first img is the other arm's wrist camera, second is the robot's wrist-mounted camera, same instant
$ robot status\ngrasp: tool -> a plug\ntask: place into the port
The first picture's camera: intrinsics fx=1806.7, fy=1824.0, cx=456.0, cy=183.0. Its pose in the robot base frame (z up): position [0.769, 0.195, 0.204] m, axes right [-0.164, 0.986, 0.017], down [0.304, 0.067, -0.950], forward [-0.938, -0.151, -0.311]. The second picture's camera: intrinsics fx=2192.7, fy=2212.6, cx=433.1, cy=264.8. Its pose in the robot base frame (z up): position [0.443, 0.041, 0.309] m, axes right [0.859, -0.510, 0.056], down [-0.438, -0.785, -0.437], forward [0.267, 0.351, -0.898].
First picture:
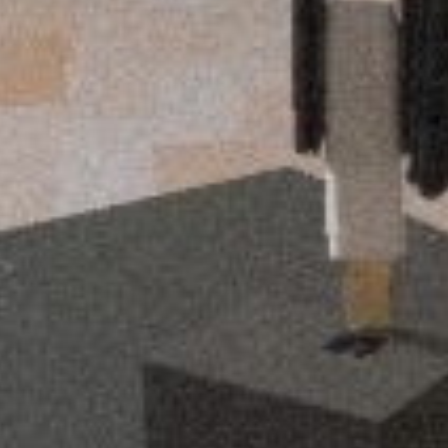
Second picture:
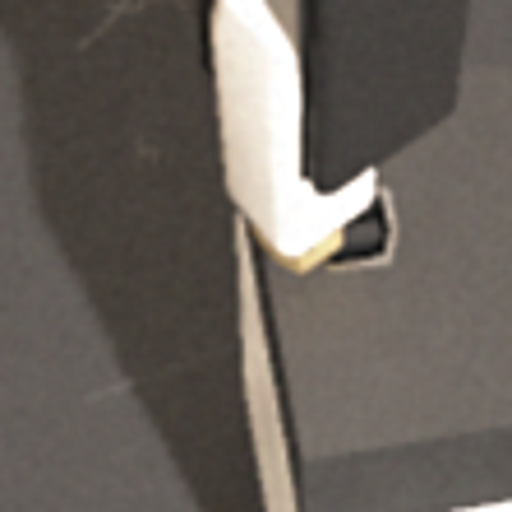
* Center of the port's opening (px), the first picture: (354, 345)
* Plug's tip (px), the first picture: (369, 319)
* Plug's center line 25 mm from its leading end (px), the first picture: (365, 172)
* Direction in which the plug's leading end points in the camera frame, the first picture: [0.01, 0.96, 0.28]
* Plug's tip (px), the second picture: (300, 236)
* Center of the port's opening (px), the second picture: (351, 230)
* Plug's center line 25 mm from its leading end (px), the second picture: (298, 134)
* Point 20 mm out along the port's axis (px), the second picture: (356, 143)
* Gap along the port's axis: 2.3 mm
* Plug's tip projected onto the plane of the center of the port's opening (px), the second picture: (300, 245)
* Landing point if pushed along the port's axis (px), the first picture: (369, 332)

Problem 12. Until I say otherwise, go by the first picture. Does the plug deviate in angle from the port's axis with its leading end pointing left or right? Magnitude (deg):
1.4° right

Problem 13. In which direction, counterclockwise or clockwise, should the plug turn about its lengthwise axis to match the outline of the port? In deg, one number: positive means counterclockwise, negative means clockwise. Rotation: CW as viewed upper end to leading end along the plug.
-28.1

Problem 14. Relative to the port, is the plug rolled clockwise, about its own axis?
No

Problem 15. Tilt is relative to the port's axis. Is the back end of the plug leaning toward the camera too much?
No

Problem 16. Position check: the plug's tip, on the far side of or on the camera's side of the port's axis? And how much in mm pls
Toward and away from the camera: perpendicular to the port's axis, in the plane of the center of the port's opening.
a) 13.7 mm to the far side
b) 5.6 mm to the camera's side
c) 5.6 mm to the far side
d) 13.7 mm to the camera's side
c

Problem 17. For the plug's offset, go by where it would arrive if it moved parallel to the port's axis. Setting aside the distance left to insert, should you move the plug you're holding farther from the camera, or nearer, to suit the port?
Nearer

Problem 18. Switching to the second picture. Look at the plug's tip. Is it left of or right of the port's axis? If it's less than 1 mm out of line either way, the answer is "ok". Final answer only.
Left

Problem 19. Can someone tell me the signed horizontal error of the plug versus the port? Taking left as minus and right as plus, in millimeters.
-5.7 mm
